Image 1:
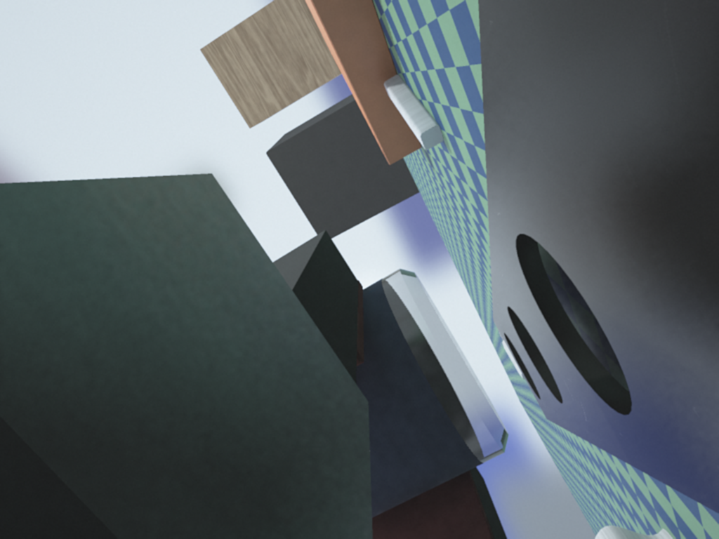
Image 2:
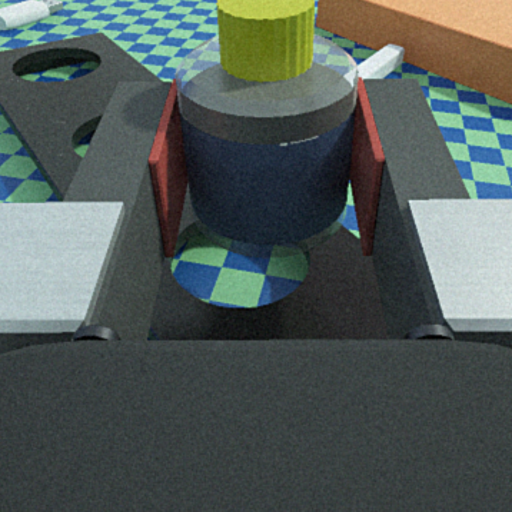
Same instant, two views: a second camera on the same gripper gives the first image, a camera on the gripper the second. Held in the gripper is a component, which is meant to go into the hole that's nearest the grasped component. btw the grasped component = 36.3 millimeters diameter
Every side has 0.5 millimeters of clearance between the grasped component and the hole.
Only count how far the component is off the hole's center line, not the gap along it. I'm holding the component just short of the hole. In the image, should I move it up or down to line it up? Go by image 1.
down
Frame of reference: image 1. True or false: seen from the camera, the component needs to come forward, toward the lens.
False
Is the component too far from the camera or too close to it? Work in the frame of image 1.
Too close to the camera, by 8.5 mm.
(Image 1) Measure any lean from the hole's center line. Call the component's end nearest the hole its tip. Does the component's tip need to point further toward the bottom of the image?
Yes
